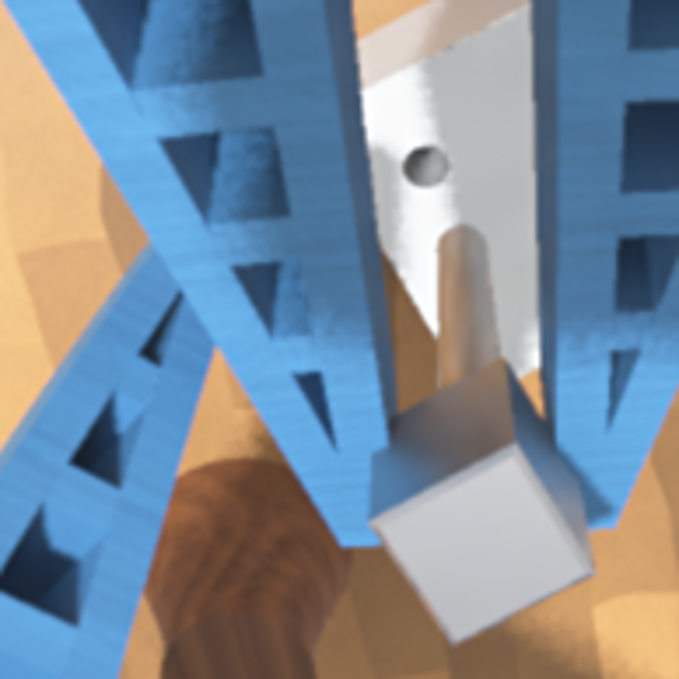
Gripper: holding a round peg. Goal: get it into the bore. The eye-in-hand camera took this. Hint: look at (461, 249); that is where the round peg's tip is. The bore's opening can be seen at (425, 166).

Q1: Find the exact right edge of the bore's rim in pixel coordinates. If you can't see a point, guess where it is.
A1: (449, 166)
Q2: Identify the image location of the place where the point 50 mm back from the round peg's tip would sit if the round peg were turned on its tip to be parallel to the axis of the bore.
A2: (524, 457)
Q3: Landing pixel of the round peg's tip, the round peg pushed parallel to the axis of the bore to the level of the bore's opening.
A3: (437, 172)
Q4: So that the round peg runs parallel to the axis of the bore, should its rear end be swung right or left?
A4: right
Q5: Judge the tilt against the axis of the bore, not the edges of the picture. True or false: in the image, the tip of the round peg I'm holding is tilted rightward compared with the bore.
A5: True
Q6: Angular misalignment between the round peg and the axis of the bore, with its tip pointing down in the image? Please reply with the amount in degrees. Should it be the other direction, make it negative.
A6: 0
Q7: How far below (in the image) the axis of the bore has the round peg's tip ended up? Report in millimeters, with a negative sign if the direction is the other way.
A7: +0.7
